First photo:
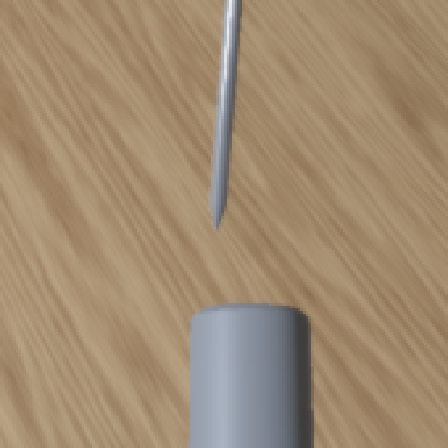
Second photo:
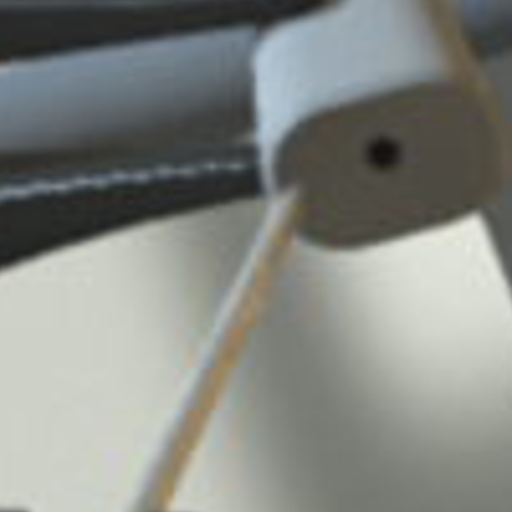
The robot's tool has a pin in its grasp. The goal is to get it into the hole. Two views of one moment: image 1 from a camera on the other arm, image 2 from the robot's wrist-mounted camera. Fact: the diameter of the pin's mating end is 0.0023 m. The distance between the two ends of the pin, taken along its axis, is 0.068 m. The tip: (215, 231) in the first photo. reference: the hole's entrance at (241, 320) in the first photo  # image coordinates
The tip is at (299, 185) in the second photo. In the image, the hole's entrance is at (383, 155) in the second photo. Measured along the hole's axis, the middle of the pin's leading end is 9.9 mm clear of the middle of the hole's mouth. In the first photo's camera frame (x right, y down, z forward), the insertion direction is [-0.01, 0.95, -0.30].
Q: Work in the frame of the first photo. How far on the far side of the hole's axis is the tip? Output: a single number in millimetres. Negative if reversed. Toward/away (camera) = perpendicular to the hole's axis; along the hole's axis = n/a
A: -7.0
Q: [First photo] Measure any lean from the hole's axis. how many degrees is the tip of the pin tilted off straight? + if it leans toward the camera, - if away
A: -18°
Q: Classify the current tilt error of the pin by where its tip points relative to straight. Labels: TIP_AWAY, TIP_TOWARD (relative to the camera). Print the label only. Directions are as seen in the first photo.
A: TIP_AWAY
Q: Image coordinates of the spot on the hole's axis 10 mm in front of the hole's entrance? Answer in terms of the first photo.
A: (241, 246)
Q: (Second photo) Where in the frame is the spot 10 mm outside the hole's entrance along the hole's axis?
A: (394, 200)
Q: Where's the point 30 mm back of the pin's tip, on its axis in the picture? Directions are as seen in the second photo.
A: (190, 415)
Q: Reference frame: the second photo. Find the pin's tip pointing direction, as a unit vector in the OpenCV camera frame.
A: [0.40, -0.42, 0.81]
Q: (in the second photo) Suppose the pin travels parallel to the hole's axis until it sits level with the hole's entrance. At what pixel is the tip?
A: (293, 142)
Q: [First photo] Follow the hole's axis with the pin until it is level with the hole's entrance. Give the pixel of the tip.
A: (215, 308)
